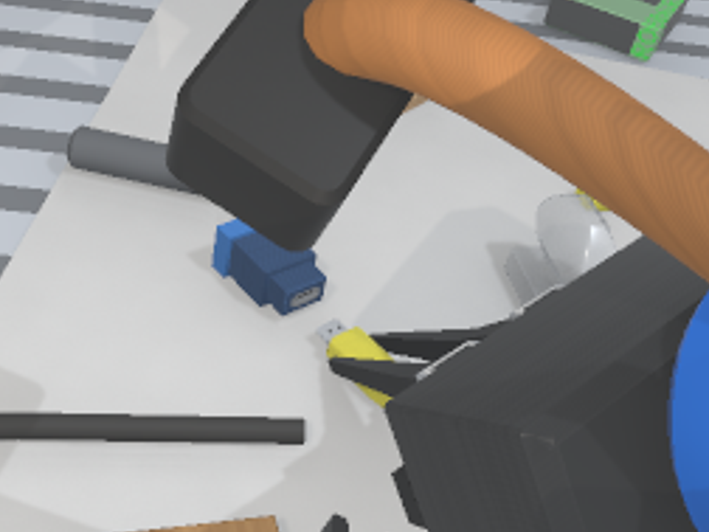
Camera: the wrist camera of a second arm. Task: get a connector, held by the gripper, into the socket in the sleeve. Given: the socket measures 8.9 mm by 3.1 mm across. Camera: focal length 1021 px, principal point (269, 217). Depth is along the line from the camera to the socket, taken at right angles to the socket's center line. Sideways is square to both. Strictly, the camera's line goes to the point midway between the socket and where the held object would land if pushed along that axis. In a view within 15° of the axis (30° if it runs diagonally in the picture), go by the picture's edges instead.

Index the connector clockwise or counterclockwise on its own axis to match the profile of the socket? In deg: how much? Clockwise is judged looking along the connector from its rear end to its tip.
Unclear from this view: probably between 10° clockwise and 33° counterclockwise. A closer look or another angle would help.
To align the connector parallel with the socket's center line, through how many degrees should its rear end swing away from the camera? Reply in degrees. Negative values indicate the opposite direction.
-3
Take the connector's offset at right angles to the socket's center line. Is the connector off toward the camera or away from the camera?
away from the camera
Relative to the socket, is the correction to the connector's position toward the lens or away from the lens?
Toward the lens
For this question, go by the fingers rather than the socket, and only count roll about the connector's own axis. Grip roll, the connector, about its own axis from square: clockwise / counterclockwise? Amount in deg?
Hard to tell from this view: probably between 22° clockwise and 21° counterclockwise. A closer look or another angle would help.
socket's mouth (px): (305, 297)
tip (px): (326, 325)
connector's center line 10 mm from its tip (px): (349, 347)
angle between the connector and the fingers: 39°
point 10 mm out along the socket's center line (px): (326, 318)
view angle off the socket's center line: 58°
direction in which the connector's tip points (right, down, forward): [-0.62, -0.56, 0.55]
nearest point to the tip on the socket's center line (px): (326, 317)
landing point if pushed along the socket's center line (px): (305, 304)
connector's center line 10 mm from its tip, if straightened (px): (348, 347)
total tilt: 3°
